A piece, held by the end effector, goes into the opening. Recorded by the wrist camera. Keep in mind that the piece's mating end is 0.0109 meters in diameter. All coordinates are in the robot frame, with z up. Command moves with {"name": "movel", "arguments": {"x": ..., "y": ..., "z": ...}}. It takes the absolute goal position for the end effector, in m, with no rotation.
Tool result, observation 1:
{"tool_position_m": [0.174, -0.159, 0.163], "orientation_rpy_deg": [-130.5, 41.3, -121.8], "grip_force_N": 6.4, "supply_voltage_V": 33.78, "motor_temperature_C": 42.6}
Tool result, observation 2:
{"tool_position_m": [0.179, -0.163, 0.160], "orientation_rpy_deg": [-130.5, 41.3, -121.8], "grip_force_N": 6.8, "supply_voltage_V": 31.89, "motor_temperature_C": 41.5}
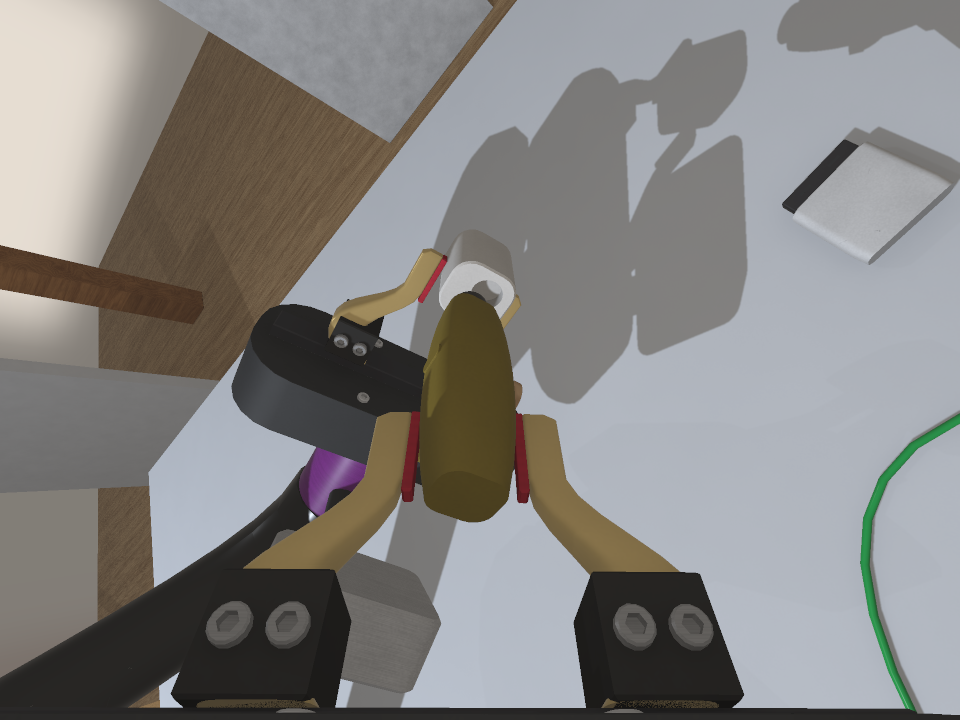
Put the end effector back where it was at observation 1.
{"name": "movel", "arguments": {"x": 0.174, "y": -0.159, "z": 0.163}}
